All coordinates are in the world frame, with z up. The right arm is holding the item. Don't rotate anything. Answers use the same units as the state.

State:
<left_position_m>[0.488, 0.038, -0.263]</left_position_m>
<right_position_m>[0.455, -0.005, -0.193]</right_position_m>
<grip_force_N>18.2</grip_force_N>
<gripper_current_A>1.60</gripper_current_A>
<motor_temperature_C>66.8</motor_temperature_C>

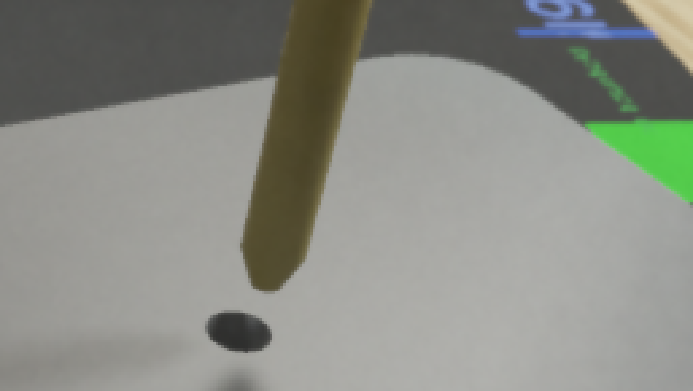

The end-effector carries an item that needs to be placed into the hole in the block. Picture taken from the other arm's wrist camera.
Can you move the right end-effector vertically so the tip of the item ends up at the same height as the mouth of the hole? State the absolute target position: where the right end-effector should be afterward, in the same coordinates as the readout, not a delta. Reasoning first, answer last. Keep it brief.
Now at [0.455, -0.005, -0.193]
Move by [0.000, 0.000, -0.005]
x: 0.455 + 0.000 = 0.455
y: -0.005 + 0.000 = -0.005
z: -0.193 - 0.005 = -0.198
Answer: [0.455, -0.005, -0.198]
